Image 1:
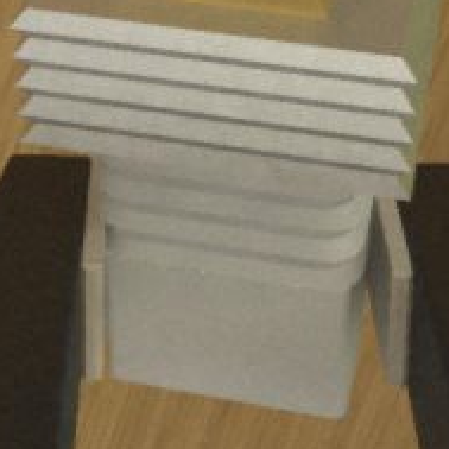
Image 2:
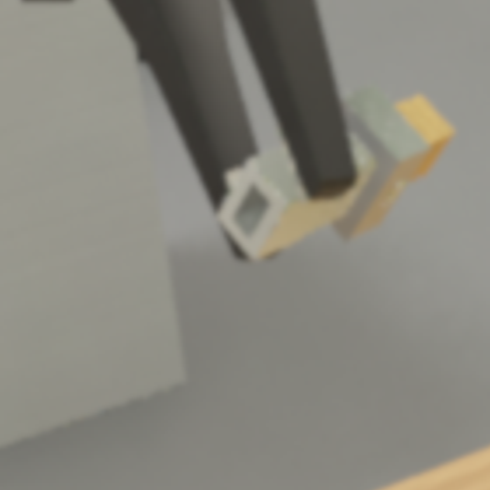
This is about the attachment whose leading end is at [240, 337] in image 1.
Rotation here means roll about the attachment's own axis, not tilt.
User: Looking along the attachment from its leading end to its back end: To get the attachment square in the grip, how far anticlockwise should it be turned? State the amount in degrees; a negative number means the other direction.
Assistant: -13
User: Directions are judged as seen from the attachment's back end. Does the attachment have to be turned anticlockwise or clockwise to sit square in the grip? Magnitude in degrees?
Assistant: 13° anticlockwise
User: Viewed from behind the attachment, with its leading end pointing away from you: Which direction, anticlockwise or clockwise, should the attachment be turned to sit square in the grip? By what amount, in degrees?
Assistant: 13° anticlockwise
